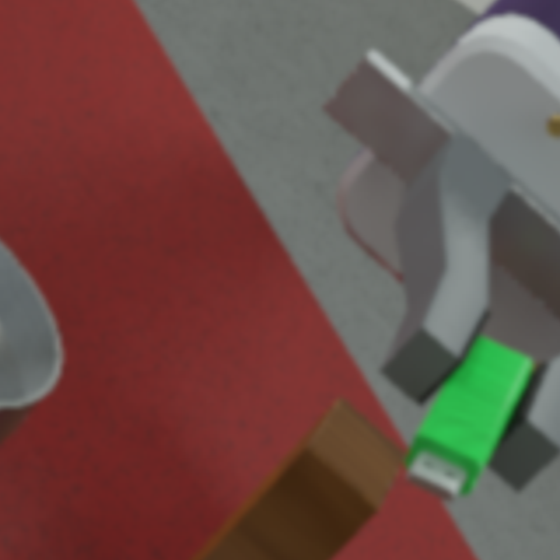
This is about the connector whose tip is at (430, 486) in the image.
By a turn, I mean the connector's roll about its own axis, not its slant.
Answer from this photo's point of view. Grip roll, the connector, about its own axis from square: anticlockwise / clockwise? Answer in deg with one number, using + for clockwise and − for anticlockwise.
-18
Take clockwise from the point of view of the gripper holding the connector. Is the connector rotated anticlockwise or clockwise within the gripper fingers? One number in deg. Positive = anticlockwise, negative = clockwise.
-18
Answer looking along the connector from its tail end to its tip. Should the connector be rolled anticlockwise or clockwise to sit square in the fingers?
Anticlockwise
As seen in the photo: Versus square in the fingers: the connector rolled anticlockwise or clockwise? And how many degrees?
Anticlockwise, 18°
